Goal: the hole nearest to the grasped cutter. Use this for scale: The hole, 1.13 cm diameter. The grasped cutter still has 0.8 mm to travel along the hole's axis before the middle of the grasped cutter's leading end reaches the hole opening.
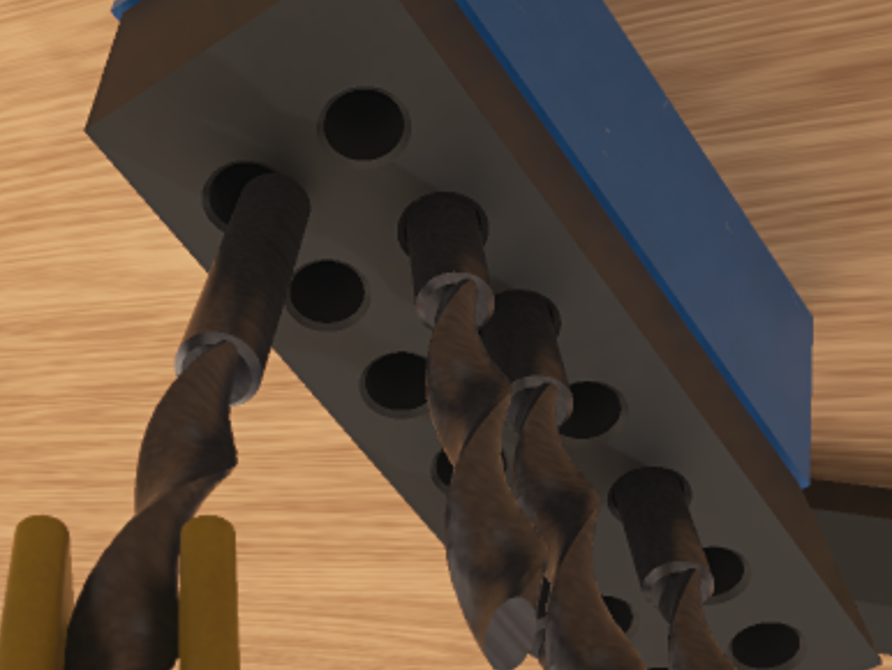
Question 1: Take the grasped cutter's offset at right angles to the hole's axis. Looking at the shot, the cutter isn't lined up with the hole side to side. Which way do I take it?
Left
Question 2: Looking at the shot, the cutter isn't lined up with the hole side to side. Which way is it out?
Right
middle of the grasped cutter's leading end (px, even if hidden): [275, 202]
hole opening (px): [246, 199]
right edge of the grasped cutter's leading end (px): [304, 206]
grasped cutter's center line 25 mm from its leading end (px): [245, 290]
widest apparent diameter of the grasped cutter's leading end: 57 px
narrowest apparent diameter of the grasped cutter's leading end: 50 px
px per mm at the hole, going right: 6.9
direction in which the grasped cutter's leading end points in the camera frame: [0.21, -0.40, 0.89]
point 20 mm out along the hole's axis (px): [240, 277]
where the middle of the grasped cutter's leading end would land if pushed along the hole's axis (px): [275, 199]
